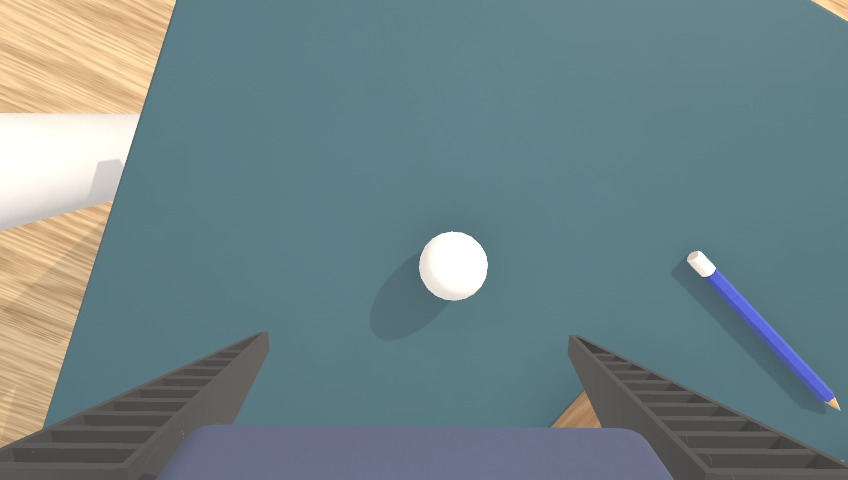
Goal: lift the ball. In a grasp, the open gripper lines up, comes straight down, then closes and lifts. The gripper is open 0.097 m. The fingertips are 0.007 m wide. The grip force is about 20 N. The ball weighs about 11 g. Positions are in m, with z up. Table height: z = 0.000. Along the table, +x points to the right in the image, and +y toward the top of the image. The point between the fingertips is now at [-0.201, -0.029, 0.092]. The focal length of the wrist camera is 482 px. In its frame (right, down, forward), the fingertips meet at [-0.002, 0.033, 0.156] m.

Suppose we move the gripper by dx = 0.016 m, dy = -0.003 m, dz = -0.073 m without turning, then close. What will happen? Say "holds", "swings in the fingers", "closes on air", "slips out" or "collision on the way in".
holds

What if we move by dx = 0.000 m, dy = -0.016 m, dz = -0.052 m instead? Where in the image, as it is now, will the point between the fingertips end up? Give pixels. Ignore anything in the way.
[419, 321]

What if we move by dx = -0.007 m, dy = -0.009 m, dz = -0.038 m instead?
[401, 319]

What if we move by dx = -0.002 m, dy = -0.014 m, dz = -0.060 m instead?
[415, 310]
